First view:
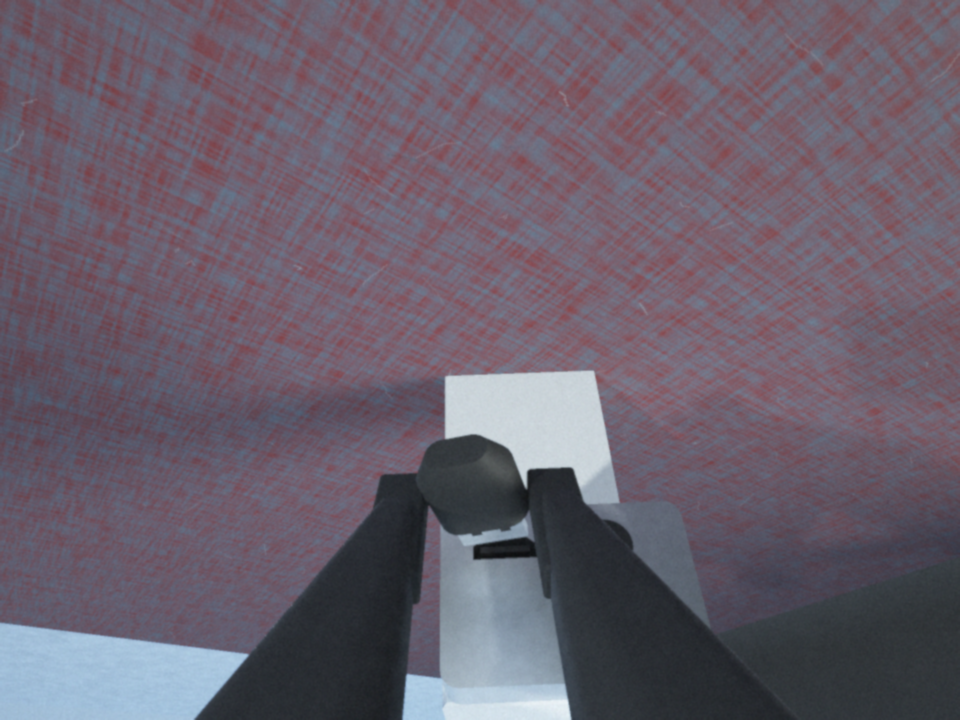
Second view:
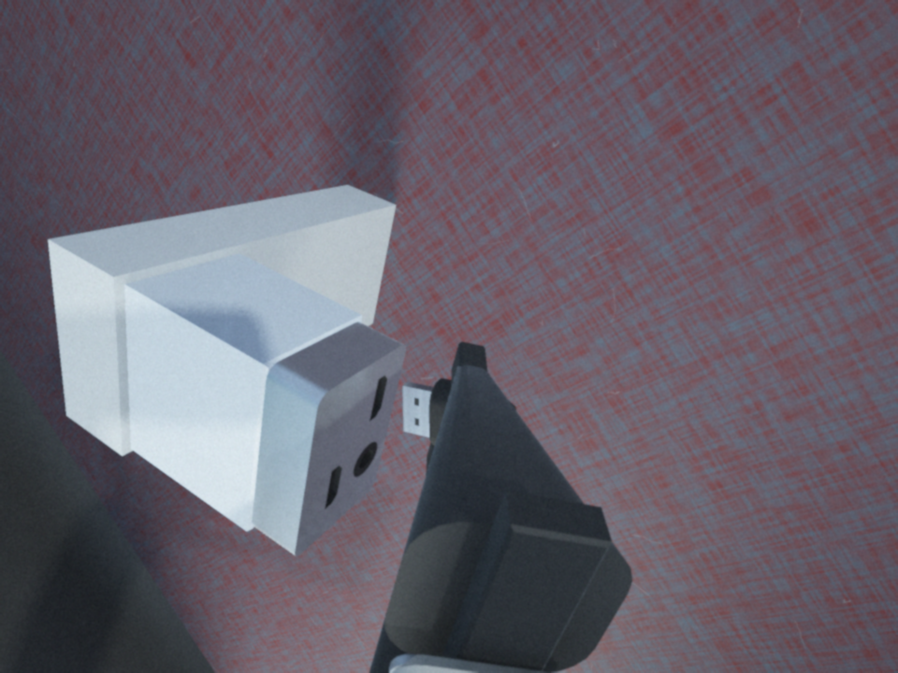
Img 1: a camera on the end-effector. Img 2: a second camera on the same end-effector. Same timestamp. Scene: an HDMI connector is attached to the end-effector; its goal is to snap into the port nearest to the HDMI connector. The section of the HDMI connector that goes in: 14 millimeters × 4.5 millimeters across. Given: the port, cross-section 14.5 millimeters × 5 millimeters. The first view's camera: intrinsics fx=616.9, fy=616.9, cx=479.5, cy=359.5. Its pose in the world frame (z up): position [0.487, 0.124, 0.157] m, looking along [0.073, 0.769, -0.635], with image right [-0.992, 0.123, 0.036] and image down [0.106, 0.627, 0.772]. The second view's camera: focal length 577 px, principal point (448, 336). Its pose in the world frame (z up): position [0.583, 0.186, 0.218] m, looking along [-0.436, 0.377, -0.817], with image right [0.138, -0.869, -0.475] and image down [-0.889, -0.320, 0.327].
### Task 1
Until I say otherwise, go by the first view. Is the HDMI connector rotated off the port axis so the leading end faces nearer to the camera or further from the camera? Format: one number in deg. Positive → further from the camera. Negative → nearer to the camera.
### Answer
-5
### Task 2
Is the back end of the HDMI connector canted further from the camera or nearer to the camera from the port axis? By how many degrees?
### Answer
further, 5 degrees
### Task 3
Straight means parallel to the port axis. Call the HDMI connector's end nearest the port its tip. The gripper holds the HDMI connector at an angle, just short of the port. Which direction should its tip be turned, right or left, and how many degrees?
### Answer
Left, 15 degrees
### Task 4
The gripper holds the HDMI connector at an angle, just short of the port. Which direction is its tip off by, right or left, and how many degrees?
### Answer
Right, 15 degrees
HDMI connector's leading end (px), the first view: (495, 532)
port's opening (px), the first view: (505, 547)
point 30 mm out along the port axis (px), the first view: (507, 484)
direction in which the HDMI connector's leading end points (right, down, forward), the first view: [0.26, 0.68, 0.68]
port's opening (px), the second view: (379, 397)
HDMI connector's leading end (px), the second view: (406, 404)
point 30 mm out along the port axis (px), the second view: (472, 448)
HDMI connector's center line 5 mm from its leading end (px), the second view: (422, 408)
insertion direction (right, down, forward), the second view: [-0.85, -0.41, 0.33]
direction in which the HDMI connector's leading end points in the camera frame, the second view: [-0.92, -0.16, 0.35]
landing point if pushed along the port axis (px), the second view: (380, 390)
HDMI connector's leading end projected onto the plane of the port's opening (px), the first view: (495, 548)
